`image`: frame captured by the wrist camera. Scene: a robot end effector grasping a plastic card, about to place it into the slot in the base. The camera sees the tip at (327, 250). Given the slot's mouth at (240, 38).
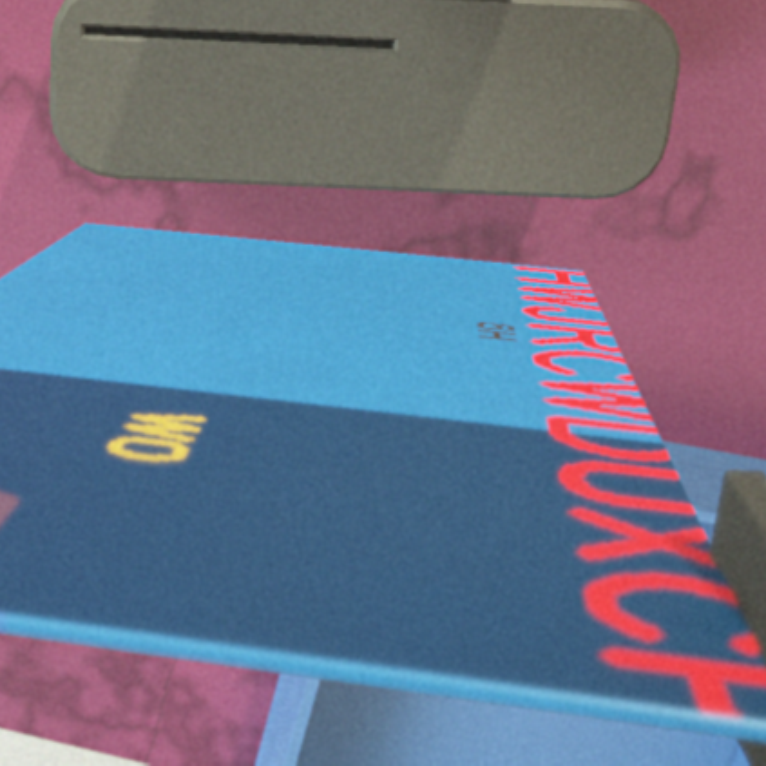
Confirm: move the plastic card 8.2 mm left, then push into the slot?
Not yet. Swing the plastic card's tail end 10° right and 12° down in the image, pivoting on its tip. Then make that move, and guide it straight in.

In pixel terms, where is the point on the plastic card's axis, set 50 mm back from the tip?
(261, 391)

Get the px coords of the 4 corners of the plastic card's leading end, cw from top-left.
(98, 223), (569, 269), (568, 277), (97, 231)

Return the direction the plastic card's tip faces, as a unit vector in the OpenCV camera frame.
[0.15, -0.09, 0.98]

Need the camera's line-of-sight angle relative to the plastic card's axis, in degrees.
13°

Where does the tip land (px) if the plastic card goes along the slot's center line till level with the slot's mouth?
(286, 38)

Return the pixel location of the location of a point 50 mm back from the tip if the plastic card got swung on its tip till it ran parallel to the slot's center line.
(381, 530)
